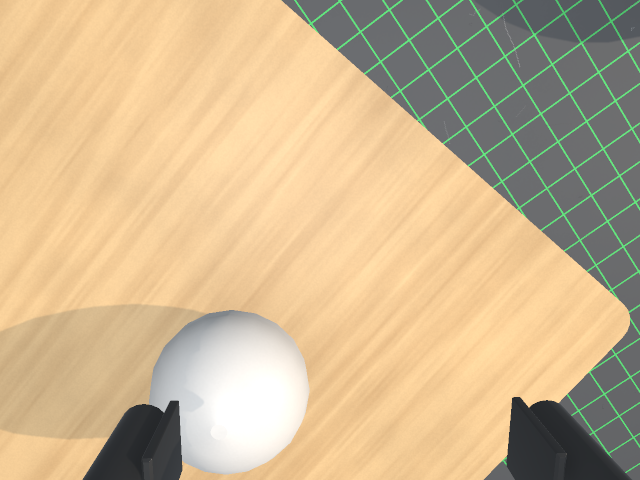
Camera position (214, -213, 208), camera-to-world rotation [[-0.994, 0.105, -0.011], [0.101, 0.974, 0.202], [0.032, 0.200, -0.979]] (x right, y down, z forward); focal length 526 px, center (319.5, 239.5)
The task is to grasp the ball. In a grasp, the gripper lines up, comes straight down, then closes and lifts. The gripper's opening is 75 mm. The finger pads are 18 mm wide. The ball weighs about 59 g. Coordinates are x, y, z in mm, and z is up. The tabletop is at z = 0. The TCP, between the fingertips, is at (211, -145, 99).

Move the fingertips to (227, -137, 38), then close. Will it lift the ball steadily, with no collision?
No.
